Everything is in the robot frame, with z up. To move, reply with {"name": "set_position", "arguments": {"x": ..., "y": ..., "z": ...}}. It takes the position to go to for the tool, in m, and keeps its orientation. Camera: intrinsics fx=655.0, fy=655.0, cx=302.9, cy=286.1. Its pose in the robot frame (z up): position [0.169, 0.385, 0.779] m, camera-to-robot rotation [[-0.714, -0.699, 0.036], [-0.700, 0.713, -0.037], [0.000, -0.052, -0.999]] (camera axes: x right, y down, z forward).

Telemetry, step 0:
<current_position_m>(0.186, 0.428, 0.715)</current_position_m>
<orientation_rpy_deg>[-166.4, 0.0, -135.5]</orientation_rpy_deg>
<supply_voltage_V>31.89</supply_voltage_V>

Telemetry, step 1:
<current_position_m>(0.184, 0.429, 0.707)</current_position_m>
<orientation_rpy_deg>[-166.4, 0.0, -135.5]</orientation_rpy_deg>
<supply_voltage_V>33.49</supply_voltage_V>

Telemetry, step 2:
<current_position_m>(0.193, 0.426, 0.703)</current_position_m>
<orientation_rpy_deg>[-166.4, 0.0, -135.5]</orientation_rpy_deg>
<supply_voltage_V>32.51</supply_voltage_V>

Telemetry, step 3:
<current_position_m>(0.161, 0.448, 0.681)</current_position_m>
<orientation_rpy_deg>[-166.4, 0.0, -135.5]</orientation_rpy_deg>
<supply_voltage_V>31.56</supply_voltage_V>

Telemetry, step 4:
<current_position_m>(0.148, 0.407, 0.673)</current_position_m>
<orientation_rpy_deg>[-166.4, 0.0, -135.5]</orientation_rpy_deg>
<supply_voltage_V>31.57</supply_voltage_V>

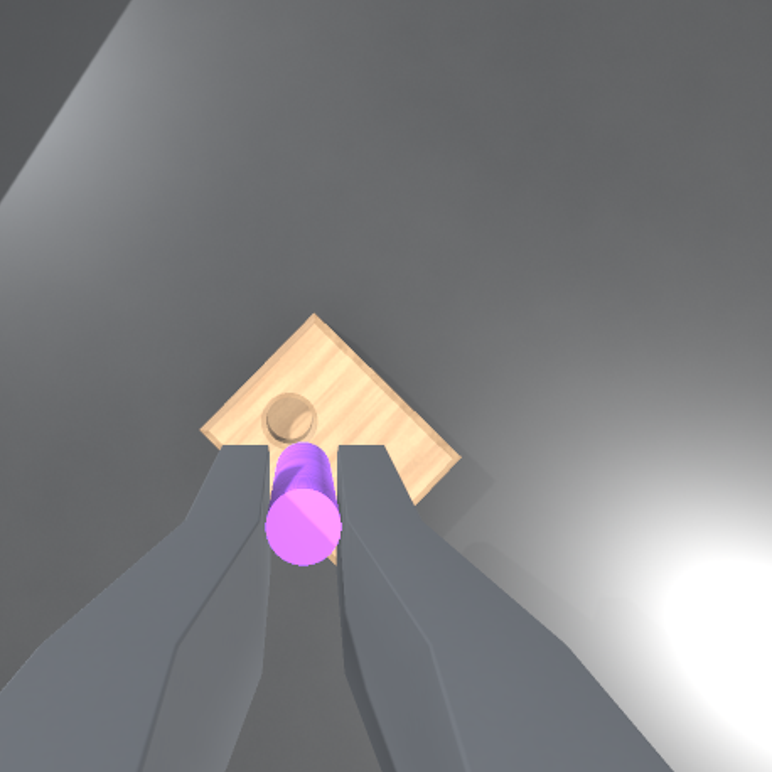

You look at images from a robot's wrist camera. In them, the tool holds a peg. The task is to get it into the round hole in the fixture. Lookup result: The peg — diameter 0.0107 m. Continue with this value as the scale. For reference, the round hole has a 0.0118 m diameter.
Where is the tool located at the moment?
(0.148, 0.407, 0.673)
